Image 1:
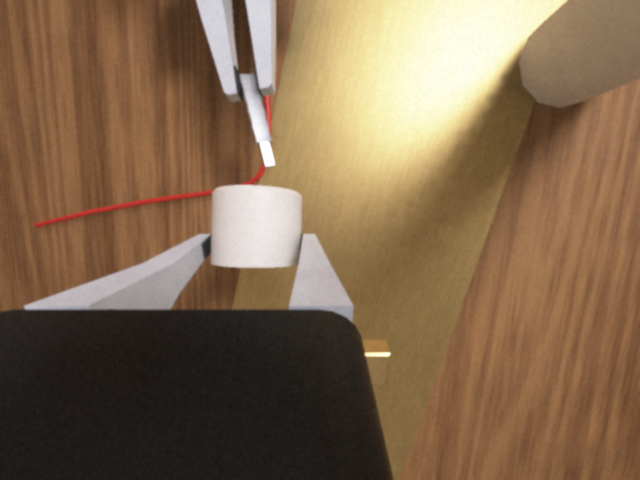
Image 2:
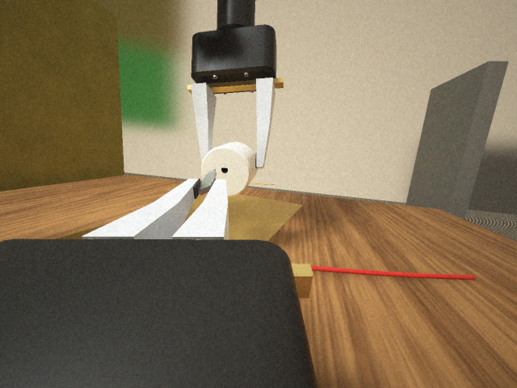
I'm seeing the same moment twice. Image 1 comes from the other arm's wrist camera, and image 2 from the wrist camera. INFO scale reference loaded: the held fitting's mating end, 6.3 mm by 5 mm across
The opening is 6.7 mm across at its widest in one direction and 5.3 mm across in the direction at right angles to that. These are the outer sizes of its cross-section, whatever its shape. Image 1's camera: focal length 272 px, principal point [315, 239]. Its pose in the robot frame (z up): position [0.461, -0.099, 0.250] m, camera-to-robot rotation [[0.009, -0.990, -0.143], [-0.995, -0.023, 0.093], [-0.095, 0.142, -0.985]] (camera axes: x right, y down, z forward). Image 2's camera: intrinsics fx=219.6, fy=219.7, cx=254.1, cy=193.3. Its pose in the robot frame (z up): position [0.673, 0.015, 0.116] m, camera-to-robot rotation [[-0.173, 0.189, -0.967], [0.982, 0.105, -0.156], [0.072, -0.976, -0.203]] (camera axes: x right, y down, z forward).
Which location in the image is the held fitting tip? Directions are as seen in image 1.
[269, 166]
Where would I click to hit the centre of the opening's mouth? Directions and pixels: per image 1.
[257, 191]
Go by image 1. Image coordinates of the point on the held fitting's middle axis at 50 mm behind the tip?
[248, 84]
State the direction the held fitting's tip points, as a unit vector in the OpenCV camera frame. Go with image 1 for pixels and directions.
[0.25, 0.97, -0.03]
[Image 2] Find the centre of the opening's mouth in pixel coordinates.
[224, 169]
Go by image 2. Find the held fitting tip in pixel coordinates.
[212, 170]
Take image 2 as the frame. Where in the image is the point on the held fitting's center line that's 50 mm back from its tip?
[206, 188]
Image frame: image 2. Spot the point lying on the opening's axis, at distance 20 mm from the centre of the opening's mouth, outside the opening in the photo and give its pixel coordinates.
[217, 174]
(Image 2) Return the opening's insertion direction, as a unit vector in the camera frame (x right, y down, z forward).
[0.18, -0.31, 0.93]
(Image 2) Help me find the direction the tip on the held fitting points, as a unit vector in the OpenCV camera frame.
[-0.09, -0.35, 0.93]
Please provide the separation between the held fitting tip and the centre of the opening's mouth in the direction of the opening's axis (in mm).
14 mm
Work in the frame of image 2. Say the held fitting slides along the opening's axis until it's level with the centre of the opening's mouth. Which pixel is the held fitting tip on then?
[217, 167]
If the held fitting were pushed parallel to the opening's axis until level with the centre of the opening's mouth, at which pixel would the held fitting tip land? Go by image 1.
[269, 191]
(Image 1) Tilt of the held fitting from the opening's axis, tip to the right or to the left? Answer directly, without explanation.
right
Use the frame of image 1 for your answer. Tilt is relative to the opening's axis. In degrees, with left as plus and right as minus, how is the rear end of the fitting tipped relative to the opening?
+15°
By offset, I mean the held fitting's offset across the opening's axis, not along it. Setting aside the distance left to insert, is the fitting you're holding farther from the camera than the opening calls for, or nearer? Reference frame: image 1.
Nearer
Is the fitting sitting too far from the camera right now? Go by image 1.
No
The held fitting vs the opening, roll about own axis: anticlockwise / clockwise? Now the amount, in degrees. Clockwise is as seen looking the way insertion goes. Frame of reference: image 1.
Unclear from this view: somewhere between 17° anticlockwise and 53° anticlockwise. A closer look or another angle would help.
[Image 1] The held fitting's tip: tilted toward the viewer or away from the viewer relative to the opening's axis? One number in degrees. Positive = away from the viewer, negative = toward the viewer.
-5
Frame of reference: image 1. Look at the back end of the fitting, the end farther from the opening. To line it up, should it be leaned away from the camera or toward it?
Toward it
